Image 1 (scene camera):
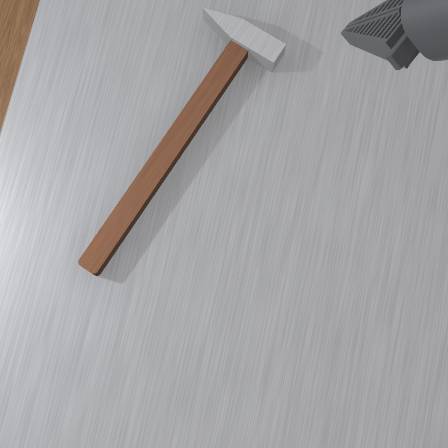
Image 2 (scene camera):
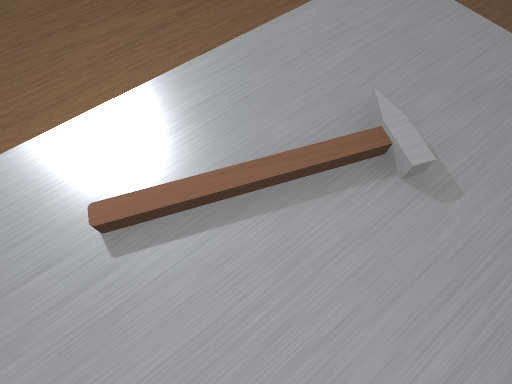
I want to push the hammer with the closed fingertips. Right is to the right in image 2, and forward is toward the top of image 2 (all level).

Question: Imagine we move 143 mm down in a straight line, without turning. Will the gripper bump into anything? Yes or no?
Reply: Yes
